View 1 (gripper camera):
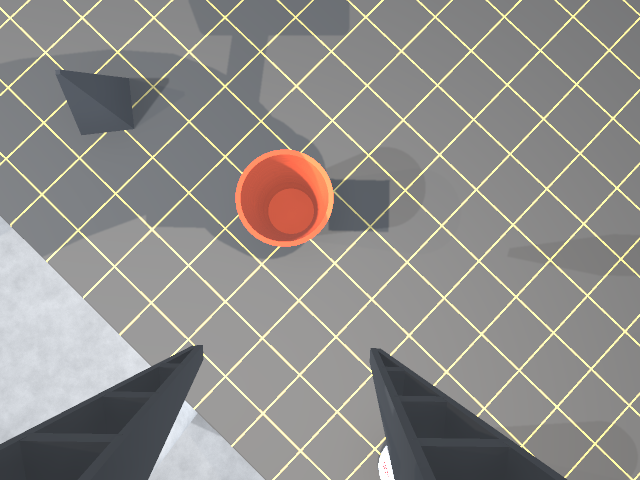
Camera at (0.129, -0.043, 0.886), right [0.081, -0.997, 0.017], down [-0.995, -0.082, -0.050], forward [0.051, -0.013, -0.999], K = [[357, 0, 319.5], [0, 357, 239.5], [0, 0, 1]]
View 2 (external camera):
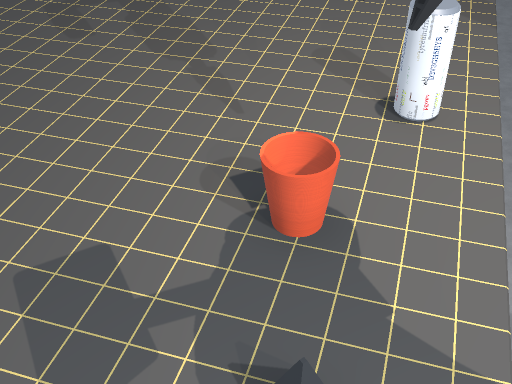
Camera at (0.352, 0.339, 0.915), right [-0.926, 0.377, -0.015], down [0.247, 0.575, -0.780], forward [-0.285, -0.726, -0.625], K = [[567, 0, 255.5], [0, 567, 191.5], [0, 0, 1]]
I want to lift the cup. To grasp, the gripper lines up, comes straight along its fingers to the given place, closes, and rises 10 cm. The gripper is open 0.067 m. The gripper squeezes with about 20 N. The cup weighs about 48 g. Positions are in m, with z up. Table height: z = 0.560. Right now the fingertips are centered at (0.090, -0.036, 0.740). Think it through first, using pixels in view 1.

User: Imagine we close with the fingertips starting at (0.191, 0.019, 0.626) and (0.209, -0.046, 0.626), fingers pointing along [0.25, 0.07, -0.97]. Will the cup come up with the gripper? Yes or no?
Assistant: Open fingertips: (236, 167) and (325, 150)
Their height above the table: 0.066 m
Way in: clear.
The fingers overlap it by 0.011 m from their tips.
They meet a corner or a slope.
That's too steep for friction to hold.
Answer: No
